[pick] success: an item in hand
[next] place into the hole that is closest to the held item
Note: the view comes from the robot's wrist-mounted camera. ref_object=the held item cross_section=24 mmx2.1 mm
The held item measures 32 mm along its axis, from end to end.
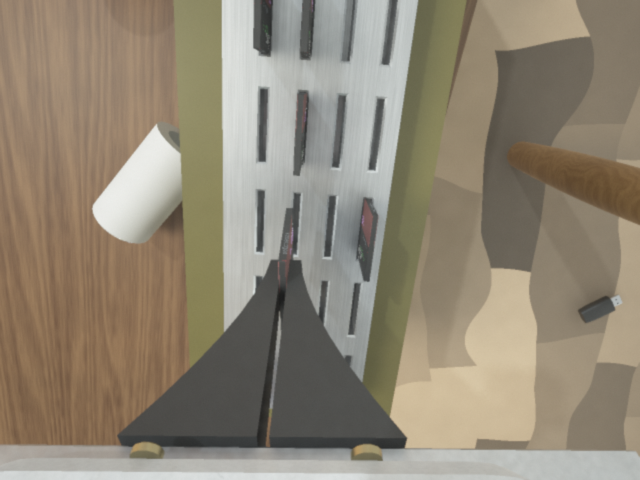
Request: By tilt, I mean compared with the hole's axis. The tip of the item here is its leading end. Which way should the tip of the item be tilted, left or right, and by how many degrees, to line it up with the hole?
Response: Right, 2 degrees

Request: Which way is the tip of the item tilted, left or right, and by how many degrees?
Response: Left, 2 degrees

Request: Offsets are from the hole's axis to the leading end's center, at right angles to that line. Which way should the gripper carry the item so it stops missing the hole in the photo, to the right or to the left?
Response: It should carry it to the right.

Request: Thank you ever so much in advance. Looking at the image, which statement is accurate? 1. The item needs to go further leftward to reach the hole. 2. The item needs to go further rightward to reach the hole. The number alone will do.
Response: 2

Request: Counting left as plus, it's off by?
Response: 1.0 mm

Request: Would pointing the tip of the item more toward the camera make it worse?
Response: Yes

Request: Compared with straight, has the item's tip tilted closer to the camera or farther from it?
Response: Closer to the camera.

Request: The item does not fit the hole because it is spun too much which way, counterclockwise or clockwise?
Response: counterclockwise

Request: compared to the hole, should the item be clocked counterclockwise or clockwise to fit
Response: clockwise

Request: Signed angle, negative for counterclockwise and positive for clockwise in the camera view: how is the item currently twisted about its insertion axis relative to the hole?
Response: -3°
